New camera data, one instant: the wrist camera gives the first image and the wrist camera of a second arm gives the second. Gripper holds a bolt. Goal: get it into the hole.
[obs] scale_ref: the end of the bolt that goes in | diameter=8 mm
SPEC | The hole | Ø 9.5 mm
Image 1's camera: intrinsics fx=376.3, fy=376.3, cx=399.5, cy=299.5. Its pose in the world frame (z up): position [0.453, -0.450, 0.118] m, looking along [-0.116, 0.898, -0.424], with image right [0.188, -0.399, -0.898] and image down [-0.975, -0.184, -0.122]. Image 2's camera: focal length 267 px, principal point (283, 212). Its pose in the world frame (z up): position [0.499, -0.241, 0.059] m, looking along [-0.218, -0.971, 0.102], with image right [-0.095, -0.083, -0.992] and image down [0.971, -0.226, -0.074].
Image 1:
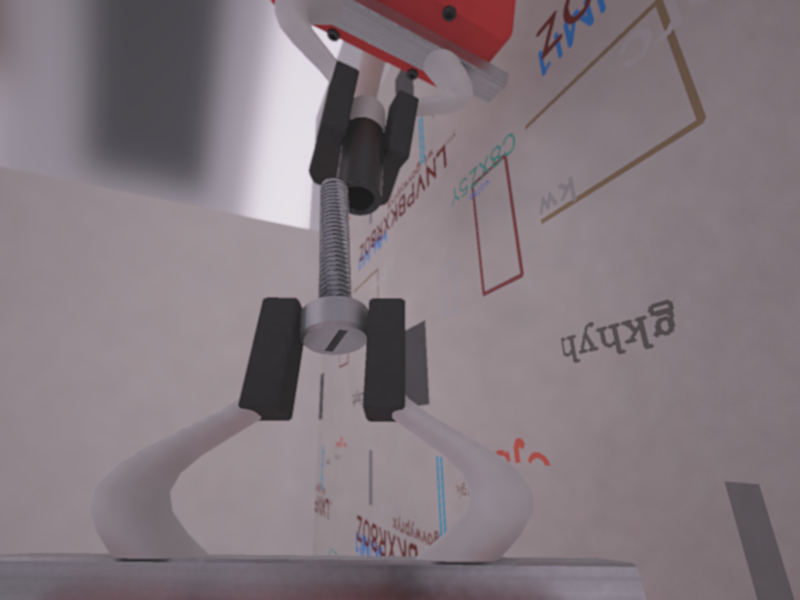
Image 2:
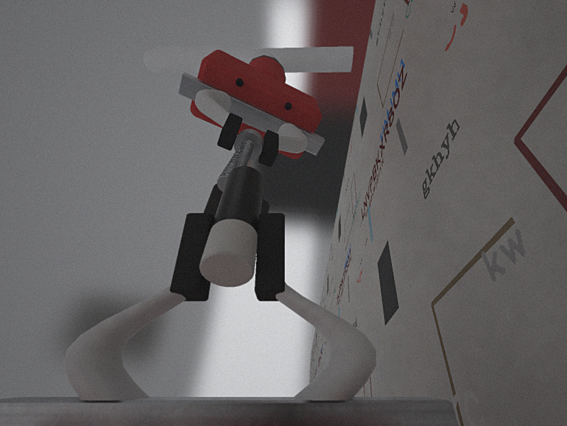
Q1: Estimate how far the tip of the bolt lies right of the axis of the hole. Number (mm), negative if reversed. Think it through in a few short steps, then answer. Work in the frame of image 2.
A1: Tip at (226, 184), hole at (245, 181)
Gap along the axis ≈ 0.6 mm
Pushed straight in, it lands at (226, 185)
Its miss has a component of 18.1 px left
Scale that way ≈ 2.61 px/mm
Offset = 18.1 / 2.61 = 6.9 mm
Answer: -6.9

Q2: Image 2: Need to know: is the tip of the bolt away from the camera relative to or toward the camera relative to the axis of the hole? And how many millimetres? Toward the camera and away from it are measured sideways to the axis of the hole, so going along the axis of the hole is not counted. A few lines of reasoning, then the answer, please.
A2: Tip at (226, 184), hole at (245, 181)
Gap along the axis ≈ 0.6 mm
Pushed straight in, it lands at (226, 185)
Its miss has a component of 8.7 px away from the camera
Scale that way ≈ 2.15 px/mm
Offset = 8.7 / 2.15 = 4.0 mm
Answer: Away, 4.0 mm

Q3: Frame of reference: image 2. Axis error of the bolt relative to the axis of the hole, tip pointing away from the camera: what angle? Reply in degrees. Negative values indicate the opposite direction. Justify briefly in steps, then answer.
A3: Tip at (226, 184)
30 mm back along its center line: (242, 155)
If it were straight, that would be at (236, 151)
The difference has a component of 2.3 px away from the camera
At about 1.87 px/mm, that's 2.3 / 1.87 = 1.2 mm
Its tail end leans asin(1.2 / 30) = 2° that way, so its tip points toward the camera
Answer: -2

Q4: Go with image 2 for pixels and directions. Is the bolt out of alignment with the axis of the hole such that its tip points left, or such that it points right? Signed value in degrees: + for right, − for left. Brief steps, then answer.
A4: Tip at (226, 184)
30 mm back along its center line: (242, 155)
If it were straight, that would be at (236, 151)
The difference has a component of 6.8 px right
At about 2.11 px/mm, that's 6.8 / 2.11 = 3.2 mm
Its tail end leans asin(3.2 / 30) = 6° that way, so its tip points left
Answer: -6

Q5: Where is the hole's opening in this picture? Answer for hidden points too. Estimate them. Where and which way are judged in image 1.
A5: (357, 199)

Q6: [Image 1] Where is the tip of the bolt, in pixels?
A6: (334, 188)

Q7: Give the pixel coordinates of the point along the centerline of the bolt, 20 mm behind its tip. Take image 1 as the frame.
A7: (334, 240)

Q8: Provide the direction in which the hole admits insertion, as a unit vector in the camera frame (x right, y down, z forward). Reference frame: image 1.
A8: [0.01, -0.85, 0.53]

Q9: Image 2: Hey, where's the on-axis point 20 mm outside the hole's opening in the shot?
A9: (250, 158)

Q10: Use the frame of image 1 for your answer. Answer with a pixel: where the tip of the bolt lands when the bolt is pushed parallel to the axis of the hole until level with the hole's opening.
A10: (334, 187)

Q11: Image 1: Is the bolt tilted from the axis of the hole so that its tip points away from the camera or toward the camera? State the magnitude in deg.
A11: Away, 3°

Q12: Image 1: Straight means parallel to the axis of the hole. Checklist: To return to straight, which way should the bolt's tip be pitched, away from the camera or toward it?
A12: The tip should be pitched 3° toward the camera.

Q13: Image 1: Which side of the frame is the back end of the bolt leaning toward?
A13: Right

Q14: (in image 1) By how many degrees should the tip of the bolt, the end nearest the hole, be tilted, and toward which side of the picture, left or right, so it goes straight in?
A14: 6° to the right
